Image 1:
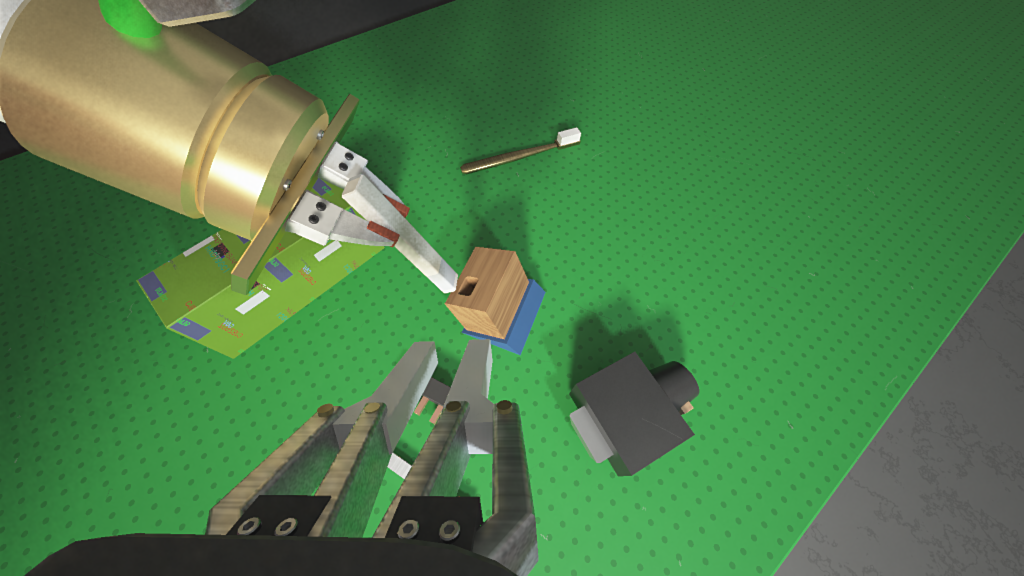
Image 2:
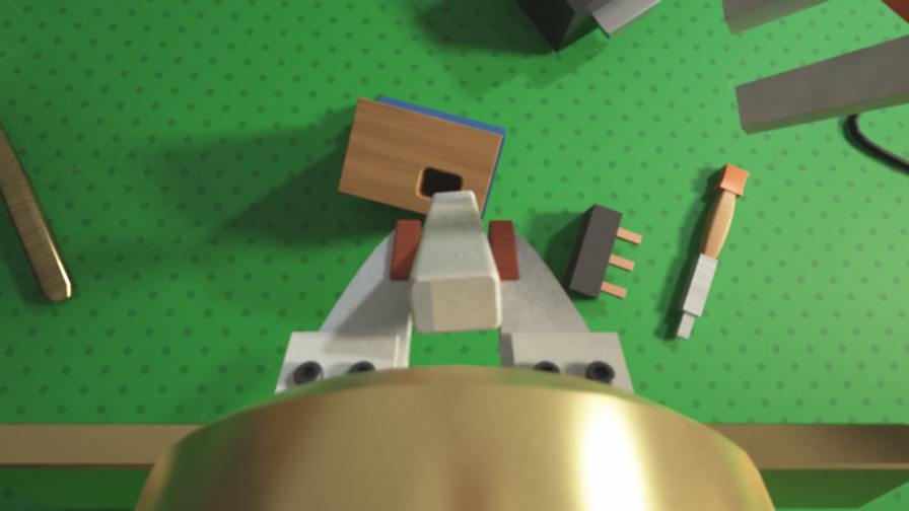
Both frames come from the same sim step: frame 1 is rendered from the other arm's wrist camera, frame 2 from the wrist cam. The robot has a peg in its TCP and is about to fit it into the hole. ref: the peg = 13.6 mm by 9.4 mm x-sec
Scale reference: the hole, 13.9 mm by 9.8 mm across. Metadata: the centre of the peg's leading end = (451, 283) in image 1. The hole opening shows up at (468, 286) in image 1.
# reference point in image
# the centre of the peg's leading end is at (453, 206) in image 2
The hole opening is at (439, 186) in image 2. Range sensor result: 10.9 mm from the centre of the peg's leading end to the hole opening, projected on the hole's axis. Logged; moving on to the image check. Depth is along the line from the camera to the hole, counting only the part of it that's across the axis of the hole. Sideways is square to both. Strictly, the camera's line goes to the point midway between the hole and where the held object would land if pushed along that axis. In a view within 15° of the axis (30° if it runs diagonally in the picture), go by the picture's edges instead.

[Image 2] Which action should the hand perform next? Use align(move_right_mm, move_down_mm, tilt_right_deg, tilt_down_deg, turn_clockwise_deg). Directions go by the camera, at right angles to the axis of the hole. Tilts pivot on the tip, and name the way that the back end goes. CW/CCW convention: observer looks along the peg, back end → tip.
align(-5.3, -6.4, -2, -7, 19)
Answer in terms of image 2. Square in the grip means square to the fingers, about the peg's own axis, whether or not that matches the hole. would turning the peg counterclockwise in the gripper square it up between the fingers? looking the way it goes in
no
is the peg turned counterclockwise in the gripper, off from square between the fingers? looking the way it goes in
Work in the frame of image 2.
yes
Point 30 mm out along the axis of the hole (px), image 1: (449, 258)
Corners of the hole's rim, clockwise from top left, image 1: (466, 276), (478, 278), (469, 295), (457, 293)
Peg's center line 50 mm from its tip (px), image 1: (402, 235)
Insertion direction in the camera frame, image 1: [0.30, 0.56, 0.77]
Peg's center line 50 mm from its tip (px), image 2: (454, 243)
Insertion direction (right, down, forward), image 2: [0.03, -0.15, 0.99]
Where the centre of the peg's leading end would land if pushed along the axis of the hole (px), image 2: (454, 204)
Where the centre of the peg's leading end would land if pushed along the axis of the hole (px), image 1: (458, 293)
